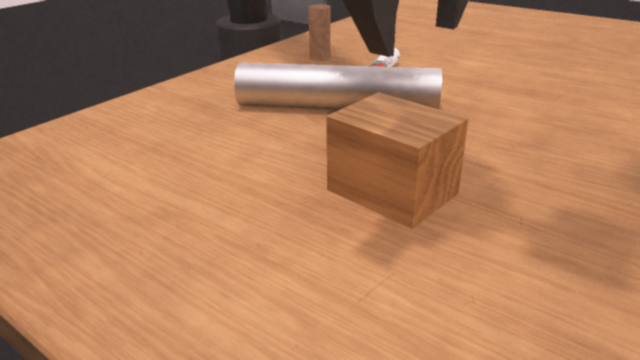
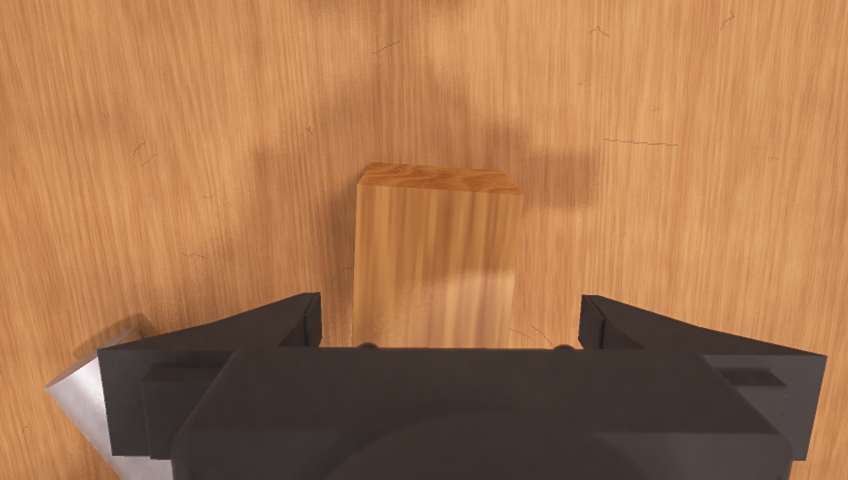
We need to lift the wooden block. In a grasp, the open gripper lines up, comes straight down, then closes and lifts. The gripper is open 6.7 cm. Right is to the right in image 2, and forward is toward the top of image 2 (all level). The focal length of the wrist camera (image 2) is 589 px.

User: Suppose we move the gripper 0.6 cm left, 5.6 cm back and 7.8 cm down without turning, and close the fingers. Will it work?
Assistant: No
